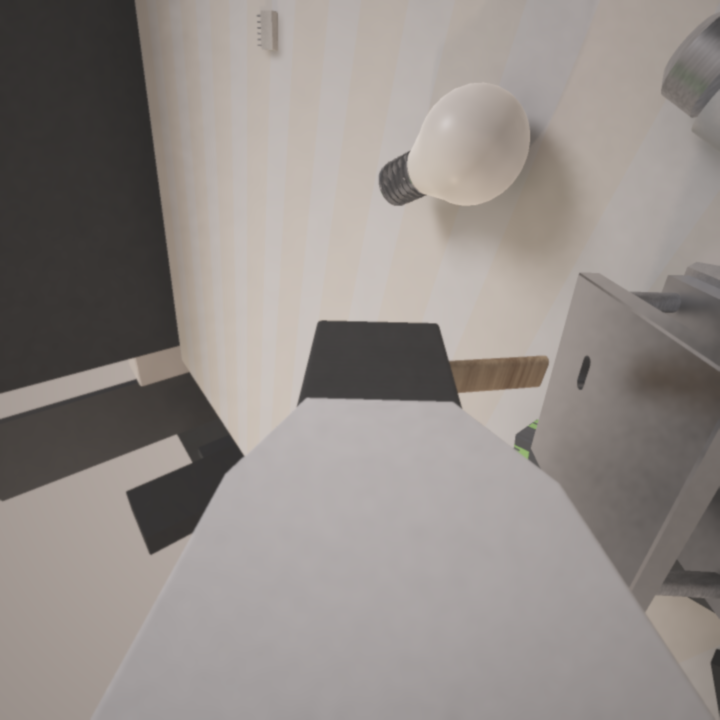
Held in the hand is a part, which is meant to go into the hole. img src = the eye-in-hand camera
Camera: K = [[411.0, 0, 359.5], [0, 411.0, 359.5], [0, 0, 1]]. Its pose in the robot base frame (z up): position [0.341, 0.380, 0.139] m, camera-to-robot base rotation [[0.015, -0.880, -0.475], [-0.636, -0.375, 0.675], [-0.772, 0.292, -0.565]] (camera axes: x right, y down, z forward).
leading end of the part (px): (540, 371)
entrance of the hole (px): (583, 372)
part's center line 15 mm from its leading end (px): (486, 375)
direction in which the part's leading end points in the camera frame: [0.97, -0.05, 0.24]
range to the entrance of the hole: 11.5 cm
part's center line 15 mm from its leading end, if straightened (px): (479, 369)
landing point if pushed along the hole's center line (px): (583, 373)

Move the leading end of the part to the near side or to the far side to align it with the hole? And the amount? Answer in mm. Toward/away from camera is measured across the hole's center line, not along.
far side, 0.1 mm

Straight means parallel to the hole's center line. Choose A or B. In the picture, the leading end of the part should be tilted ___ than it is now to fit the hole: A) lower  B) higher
A

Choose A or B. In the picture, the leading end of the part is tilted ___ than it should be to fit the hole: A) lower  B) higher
B

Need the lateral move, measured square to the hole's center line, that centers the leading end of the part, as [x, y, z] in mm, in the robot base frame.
[-0.1, 0.1, -0.1]

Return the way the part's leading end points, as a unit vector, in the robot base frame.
[-0.05, -0.44, -0.90]

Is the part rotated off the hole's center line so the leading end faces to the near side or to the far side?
far side

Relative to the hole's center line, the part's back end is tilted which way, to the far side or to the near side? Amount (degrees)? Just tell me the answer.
near side, 15 degrees
